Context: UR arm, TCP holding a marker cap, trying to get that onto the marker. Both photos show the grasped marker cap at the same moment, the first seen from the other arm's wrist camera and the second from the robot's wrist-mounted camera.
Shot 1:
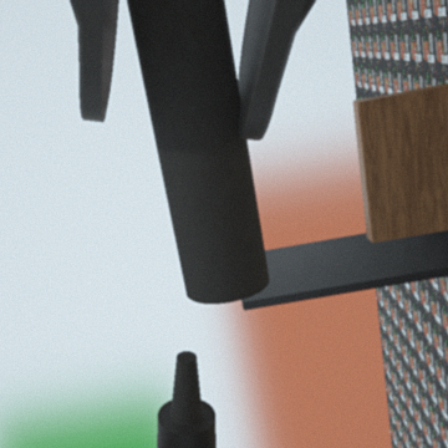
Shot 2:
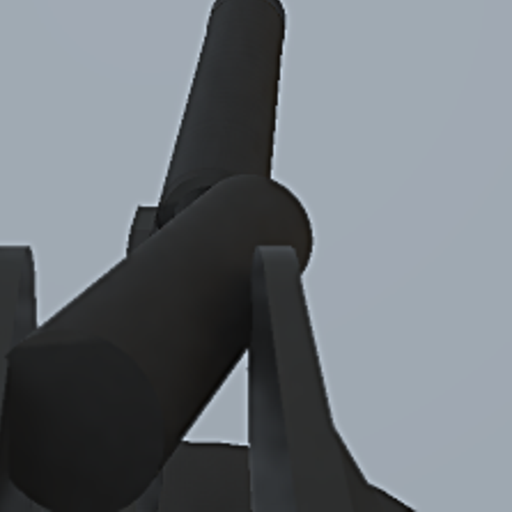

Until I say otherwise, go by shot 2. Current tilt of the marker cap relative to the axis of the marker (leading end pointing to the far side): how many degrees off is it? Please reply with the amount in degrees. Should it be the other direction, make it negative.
9
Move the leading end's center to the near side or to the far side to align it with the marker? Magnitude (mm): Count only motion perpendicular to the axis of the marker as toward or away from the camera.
12 mm to the far side
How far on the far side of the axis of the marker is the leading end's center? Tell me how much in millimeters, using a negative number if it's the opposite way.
-12
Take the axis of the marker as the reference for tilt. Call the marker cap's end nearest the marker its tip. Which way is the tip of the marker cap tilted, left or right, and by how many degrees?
Right, 12 degrees
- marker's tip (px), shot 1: [186, 356]
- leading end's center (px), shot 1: [228, 288]
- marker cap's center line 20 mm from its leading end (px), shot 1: [200, 139]
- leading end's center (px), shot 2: [252, 235]
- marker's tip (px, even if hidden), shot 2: [192, 322]
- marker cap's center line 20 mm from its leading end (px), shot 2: [192, 297]
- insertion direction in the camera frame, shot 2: [0.12, -0.24, 0.96]
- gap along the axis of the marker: 3 mm
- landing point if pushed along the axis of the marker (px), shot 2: [253, 219]
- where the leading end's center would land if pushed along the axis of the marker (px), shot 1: [227, 309]
